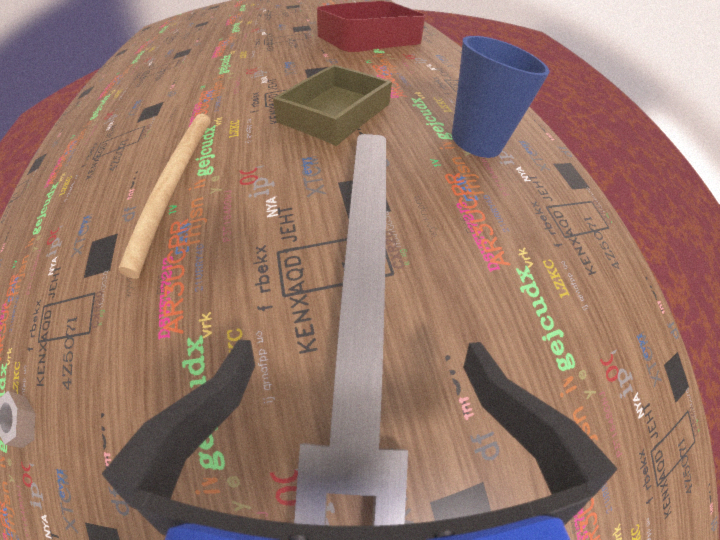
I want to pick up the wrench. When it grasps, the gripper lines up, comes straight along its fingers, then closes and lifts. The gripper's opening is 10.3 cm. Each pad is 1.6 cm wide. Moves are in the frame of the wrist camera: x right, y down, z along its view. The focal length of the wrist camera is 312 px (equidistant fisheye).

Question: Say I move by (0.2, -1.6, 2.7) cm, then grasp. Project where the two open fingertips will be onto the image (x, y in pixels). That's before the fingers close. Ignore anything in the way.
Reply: (271, 313) and (455, 315)

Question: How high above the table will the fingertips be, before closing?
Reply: 1.8 cm

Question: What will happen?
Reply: It's held firmly, and lifts cleanly.

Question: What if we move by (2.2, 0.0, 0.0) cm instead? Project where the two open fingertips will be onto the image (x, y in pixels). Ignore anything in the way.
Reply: (297, 356) and (504, 352)

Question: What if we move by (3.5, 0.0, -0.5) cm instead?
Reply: (323, 359) and (530, 352)

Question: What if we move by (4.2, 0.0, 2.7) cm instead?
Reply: (343, 343) and (514, 339)
